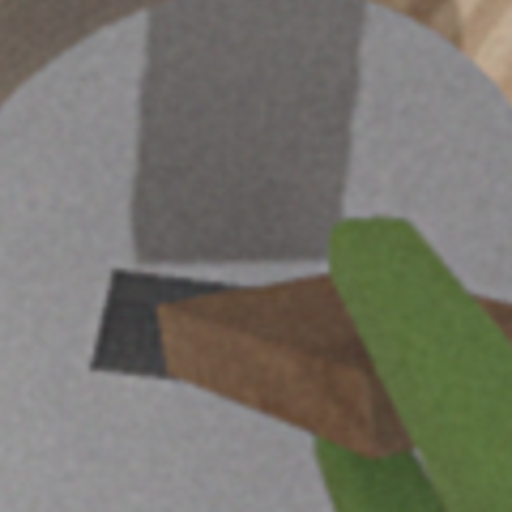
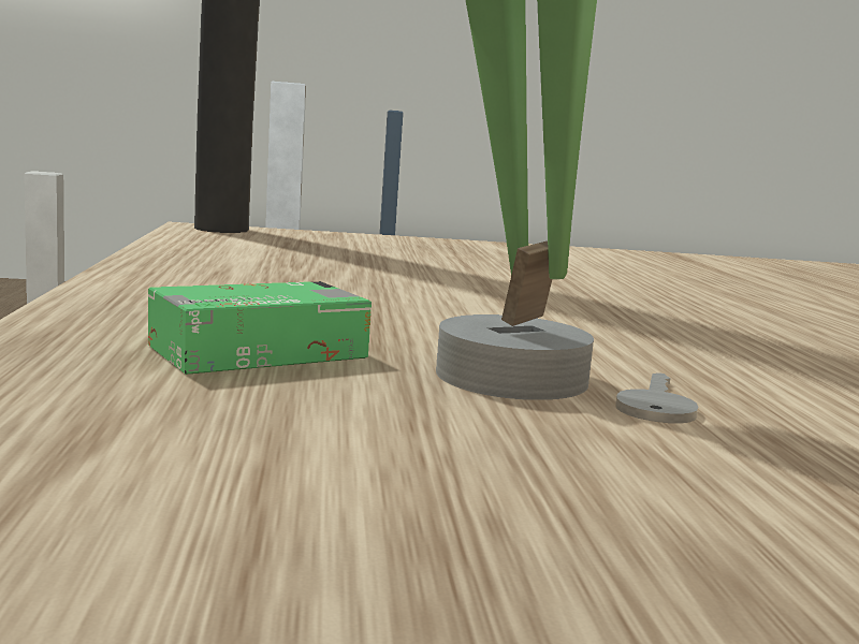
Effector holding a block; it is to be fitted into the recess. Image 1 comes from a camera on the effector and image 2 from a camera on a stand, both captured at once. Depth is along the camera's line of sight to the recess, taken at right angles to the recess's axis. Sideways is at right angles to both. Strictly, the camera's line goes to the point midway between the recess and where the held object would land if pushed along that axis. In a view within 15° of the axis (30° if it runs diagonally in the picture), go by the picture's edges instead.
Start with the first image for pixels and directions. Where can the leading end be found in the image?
[260, 320]

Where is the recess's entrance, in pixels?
[219, 334]

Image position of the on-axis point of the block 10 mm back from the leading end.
[331, 341]

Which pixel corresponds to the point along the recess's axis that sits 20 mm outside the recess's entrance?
[334, 458]

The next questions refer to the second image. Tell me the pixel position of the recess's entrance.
[516, 329]

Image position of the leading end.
[522, 318]

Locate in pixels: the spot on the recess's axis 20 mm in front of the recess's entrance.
[521, 274]

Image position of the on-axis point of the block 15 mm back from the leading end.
[531, 280]

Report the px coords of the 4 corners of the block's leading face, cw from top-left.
[501, 320], [531, 310], [543, 316], [512, 326]

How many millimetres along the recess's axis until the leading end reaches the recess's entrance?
5 mm

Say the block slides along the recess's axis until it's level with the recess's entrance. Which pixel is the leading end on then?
[521, 331]

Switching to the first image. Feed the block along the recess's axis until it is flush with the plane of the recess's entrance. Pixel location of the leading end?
[235, 294]

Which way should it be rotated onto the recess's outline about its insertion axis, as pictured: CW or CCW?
CW

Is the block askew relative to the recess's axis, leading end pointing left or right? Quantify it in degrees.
15° left

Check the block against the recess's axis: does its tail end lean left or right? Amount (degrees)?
15° right

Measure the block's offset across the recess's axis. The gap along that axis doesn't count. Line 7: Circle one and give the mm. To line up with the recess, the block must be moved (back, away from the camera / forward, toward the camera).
Back, away from the camera, 2 mm

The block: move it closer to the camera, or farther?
Farther

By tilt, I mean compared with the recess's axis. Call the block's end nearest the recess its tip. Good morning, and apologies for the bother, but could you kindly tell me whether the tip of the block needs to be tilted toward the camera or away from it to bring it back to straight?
Toward

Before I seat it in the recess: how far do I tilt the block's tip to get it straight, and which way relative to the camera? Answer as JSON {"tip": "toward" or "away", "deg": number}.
{"tip": "toward", "deg": 7}
